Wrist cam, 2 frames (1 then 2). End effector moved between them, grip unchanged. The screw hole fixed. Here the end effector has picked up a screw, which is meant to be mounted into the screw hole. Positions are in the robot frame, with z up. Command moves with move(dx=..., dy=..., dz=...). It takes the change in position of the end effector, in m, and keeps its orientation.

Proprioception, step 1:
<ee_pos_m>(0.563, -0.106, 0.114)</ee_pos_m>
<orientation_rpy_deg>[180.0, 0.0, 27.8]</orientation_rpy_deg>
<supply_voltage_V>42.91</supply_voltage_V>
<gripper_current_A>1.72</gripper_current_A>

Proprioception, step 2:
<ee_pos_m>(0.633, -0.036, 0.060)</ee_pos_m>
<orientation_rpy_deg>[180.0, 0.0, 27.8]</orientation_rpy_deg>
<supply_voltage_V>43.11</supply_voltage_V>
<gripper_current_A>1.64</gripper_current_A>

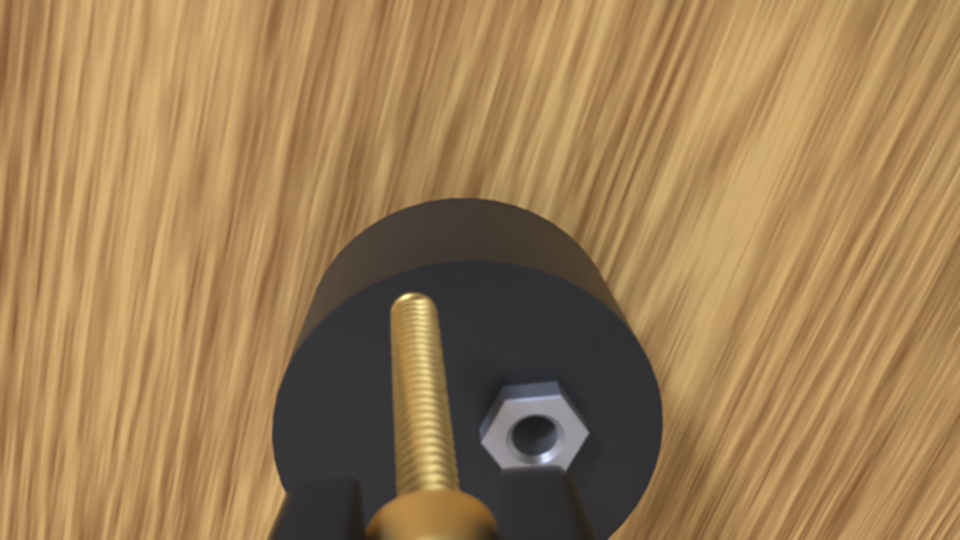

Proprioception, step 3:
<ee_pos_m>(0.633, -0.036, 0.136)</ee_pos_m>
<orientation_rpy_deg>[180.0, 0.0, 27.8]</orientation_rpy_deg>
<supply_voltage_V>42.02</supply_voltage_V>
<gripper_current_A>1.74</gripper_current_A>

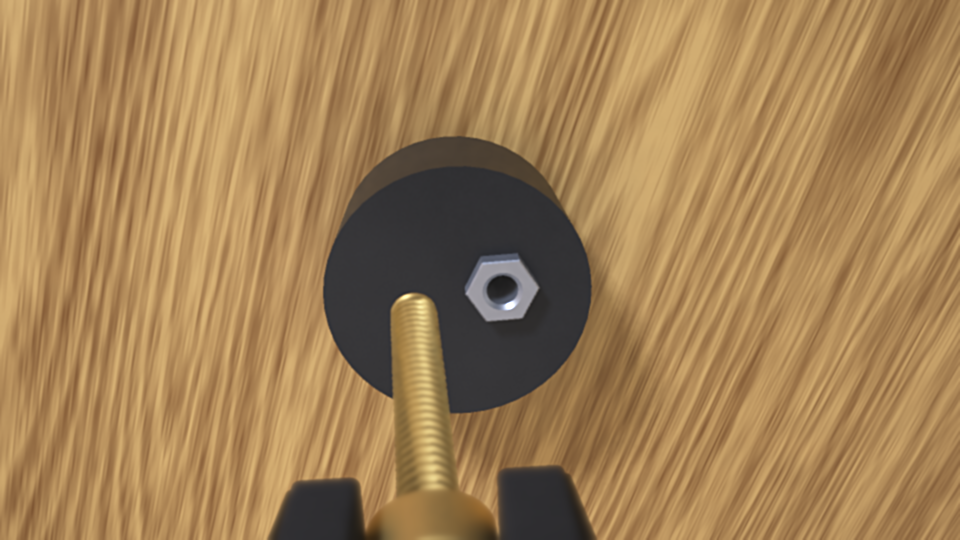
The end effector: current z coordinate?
0.136
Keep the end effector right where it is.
move(dx=0.000, dy=0.000, dz=0.000)
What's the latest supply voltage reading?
42.02 V
